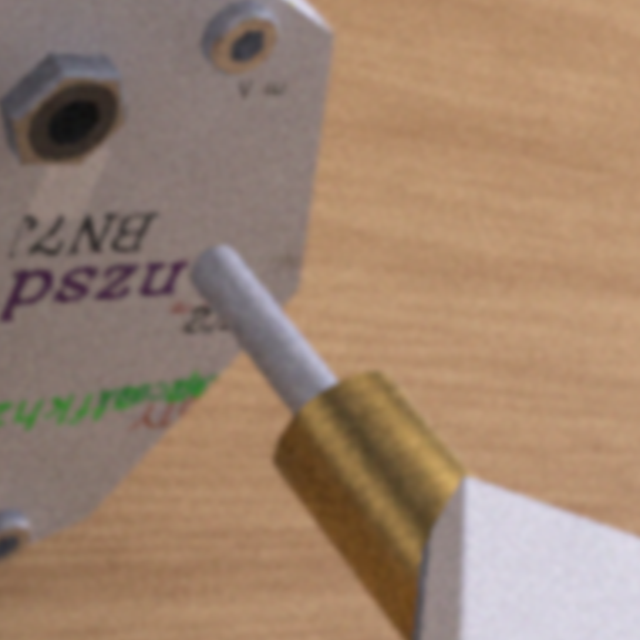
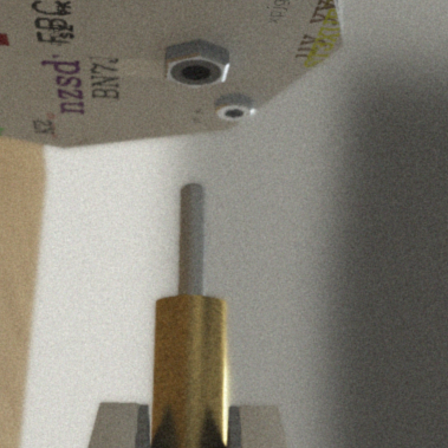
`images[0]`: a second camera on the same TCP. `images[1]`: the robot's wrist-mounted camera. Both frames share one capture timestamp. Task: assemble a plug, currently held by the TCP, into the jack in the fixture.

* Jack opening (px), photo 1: (73, 122)
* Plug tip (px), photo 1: (208, 261)
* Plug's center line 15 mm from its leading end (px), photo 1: (314, 396)
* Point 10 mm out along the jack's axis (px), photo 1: (133, 200)
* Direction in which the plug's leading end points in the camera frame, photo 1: [-0.59, -0.64, 0.49]
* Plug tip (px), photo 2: (193, 185)
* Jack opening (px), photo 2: (195, 72)
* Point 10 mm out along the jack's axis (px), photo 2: (194, 132)
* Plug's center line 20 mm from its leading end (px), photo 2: (190, 316)
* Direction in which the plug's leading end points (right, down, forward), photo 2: [0.02, -0.96, 0.26]
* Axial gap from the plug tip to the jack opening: 17.7 mm
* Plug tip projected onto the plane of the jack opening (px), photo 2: (195, 80)
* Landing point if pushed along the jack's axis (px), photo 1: (98, 121)
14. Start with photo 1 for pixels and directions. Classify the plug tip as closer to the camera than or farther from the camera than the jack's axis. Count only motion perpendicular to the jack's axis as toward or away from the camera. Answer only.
Farther
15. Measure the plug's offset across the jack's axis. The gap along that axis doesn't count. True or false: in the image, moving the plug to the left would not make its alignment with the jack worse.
True
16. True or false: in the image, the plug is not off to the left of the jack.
True
